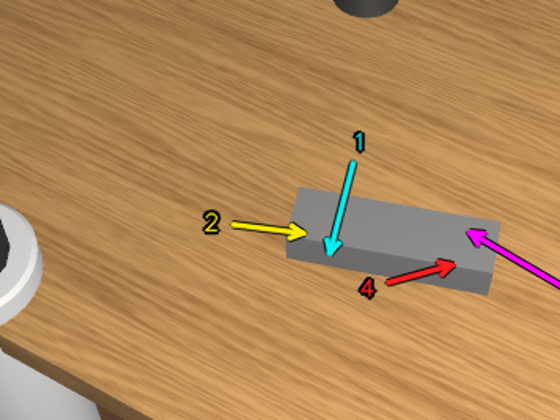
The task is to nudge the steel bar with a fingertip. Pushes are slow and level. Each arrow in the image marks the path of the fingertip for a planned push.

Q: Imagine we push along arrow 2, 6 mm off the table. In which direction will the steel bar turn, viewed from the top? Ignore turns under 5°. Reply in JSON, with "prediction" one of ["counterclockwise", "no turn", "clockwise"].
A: {"prediction": "no turn"}
